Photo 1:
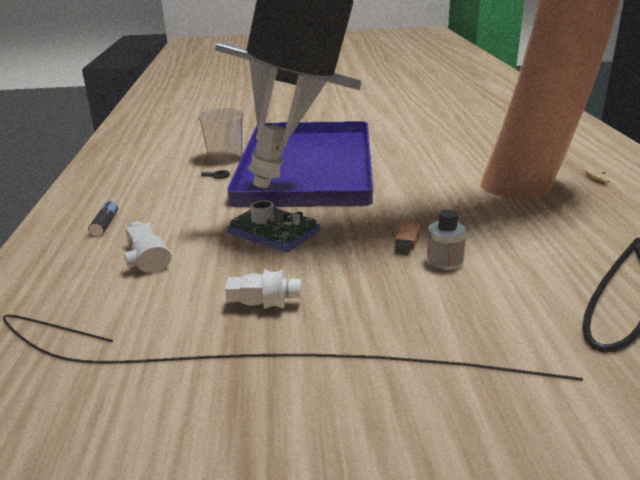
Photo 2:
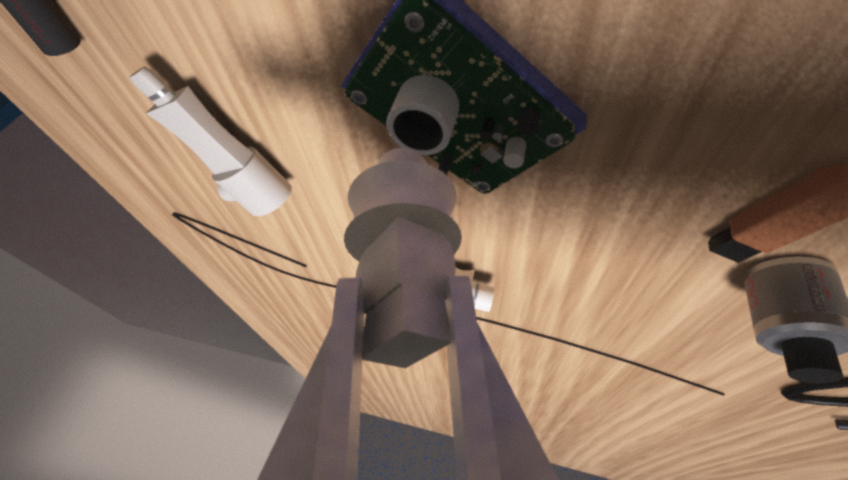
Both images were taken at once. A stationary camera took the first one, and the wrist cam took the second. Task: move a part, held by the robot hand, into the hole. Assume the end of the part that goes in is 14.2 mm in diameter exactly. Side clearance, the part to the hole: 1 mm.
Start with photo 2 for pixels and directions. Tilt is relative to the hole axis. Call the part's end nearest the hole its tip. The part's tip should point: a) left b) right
b
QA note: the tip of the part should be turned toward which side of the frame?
Right
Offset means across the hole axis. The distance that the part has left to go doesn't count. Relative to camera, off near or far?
Near
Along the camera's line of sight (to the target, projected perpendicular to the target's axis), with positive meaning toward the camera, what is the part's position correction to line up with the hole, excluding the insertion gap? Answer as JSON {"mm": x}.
{"mm": -2.9}
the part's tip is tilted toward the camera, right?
no
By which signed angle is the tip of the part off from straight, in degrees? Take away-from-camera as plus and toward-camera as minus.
+8°
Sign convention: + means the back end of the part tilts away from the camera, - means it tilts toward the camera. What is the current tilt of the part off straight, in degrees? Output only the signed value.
-8
